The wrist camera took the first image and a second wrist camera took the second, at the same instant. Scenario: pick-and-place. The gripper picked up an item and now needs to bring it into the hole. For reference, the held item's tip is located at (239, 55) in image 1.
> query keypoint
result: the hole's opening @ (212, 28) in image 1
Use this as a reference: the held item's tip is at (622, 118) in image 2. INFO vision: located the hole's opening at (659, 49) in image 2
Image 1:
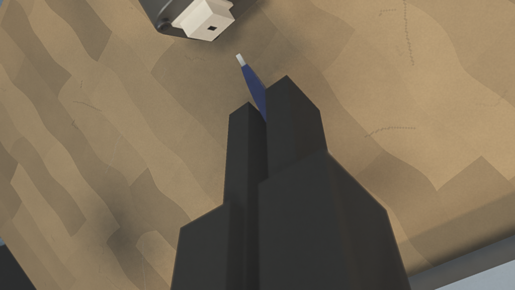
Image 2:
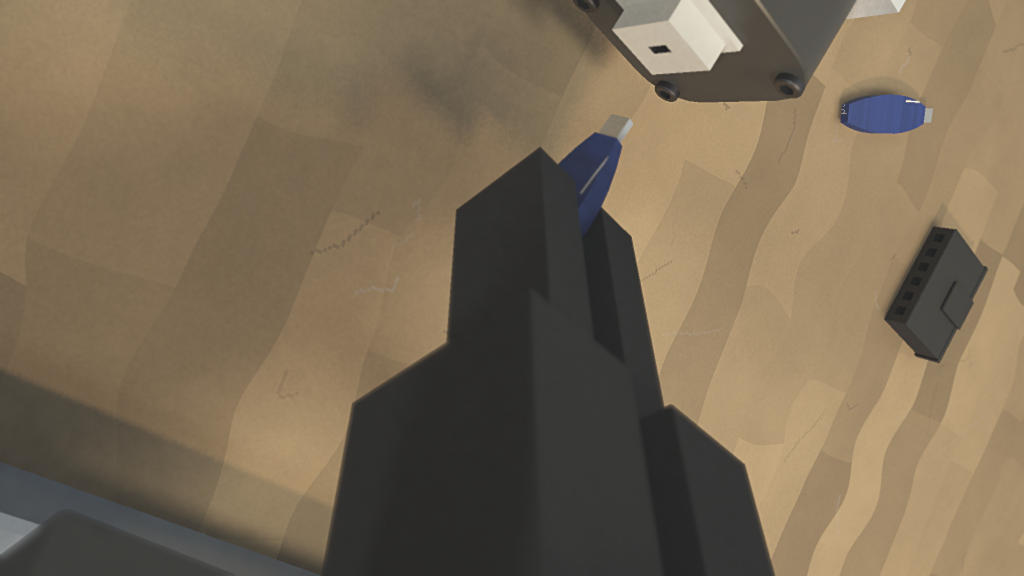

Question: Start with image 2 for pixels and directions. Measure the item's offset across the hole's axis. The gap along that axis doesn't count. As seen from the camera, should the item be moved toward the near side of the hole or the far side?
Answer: near
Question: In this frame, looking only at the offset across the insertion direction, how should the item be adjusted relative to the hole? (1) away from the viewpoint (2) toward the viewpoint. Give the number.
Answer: 2
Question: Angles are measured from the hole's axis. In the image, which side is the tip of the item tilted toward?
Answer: Right
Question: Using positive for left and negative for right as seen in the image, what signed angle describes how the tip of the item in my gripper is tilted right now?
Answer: -2°
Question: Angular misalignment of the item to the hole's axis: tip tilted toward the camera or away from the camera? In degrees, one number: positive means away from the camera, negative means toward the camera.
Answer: 1
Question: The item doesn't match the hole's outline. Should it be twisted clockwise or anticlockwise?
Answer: anticlockwise
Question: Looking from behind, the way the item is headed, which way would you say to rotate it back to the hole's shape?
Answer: Counterclockwise.
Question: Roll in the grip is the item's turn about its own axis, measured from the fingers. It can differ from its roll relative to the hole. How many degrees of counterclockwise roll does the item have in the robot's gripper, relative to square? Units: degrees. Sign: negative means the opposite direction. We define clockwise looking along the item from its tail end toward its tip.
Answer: -16
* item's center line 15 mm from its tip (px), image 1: (258, 90)
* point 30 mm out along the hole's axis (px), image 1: (253, 95)
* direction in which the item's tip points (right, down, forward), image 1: [-0.49, -0.87, 0.07]
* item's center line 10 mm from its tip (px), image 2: (594, 160)
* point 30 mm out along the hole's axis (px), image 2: (577, 181)
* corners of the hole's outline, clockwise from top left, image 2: (647, 46), (665, 44), (672, 52), (654, 54)
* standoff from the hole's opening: 0.0140 m
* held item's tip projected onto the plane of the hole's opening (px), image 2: (659, 59)
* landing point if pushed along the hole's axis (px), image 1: (219, 24)
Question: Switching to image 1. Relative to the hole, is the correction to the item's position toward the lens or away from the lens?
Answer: Toward the lens
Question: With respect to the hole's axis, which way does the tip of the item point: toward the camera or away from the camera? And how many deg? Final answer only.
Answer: toward, 1°
